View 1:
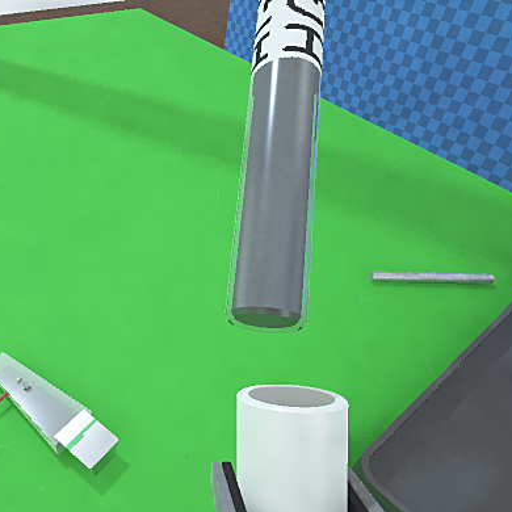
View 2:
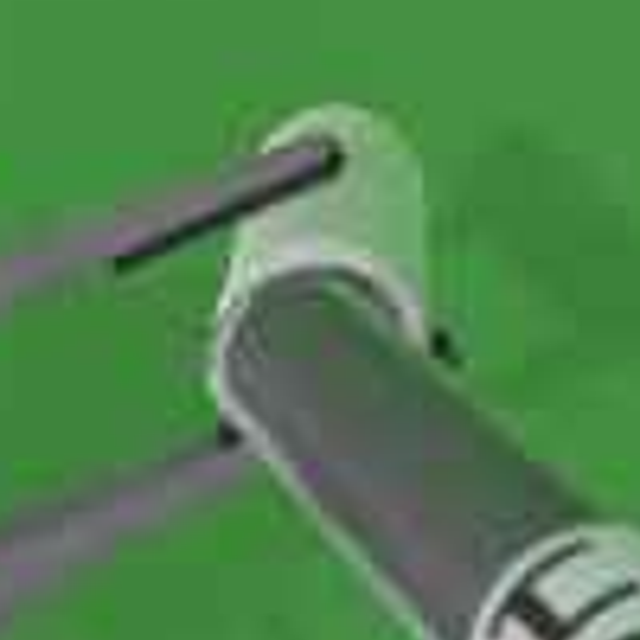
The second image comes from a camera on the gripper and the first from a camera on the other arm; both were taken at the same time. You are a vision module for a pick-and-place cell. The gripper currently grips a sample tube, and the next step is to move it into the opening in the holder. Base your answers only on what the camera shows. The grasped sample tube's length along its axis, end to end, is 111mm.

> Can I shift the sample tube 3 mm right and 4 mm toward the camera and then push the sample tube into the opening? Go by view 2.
Not yet. That move goes the wrong way. Tilt the sample tube's tail end 21 deg left and 3 deg away from the camera, pivoting on its tip. Shift the sample tube 3 mm right and 4 mm away from the camera. Then push it straight in.
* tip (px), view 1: (264, 324)
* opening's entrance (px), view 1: (290, 395)
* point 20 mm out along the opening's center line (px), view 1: (290, 288)
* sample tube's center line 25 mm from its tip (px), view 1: (274, 204)
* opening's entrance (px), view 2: (321, 346)
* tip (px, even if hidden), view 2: (290, 351)
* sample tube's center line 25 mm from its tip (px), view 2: (400, 460)
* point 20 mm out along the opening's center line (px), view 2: (312, 429)
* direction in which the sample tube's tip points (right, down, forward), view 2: [-0.33, -0.25, 0.91]
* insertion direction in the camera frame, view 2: [0.04, -0.27, 0.96]
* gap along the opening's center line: 13 mm
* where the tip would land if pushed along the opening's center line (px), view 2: (297, 301)
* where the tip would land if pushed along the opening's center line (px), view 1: (264, 395)
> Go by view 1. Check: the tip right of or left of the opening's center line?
left
